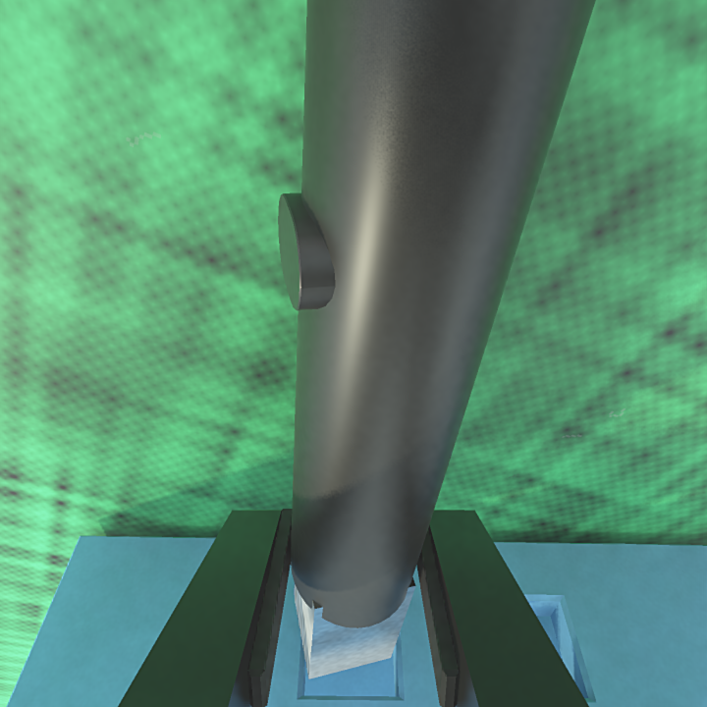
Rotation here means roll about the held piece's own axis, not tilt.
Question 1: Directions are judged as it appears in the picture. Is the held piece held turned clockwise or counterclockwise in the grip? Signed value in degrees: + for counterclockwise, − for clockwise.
15
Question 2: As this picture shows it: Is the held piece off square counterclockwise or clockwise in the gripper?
counterclockwise
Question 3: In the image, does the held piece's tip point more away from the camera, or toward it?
away
